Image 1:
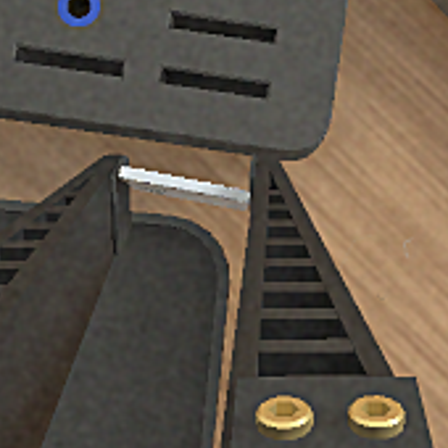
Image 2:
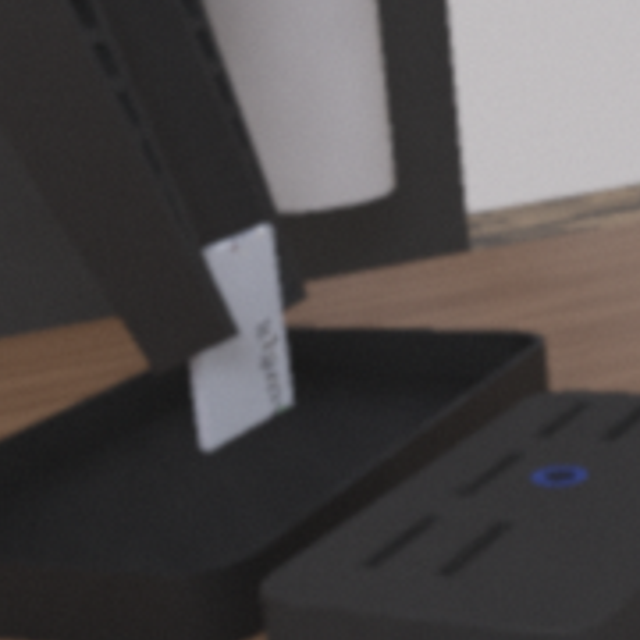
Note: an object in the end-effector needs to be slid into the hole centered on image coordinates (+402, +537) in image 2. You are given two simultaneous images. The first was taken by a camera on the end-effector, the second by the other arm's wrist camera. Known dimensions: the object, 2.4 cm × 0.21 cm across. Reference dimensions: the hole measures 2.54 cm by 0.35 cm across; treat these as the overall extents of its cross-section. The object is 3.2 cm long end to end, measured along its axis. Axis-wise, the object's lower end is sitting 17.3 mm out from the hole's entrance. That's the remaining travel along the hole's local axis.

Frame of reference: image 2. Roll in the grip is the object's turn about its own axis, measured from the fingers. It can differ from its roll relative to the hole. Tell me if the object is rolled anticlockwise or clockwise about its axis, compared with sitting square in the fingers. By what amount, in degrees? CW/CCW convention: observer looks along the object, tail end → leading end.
11° clockwise
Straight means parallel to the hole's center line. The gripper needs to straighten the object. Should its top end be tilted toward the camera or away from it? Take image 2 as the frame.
away
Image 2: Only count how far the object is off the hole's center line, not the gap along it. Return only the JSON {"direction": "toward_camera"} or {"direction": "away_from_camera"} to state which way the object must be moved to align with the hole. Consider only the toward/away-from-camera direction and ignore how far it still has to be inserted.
{"direction": "toward_camera"}
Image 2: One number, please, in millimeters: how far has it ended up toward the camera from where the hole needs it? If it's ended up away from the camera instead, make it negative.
-14.5 mm
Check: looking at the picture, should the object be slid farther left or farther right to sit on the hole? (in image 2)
Farther right
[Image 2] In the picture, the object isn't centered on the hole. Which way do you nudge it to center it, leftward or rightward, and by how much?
Rightward, 23.7 mm
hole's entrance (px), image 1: [213, 83]
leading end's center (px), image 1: [191, 195]
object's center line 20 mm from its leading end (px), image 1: [187, 189]
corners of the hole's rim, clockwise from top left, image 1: [161, 67], [268, 83], [266, 98], [158, 82]
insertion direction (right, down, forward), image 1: [-0.03, 0.16, 0.99]
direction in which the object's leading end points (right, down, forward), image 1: [-0.07, 0.15, 0.99]
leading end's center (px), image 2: [248, 425]
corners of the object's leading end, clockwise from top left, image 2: [201, 449], [282, 403], [292, 403], [211, 450]
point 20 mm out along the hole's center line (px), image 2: [391, 417]
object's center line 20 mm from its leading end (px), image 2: [234, 311]
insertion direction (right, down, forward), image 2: [0.09, 0.99, 0.08]
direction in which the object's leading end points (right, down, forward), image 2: [0.11, 0.99, 0.12]
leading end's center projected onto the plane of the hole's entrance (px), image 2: [258, 524]
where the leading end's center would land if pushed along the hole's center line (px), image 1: [196, 200]
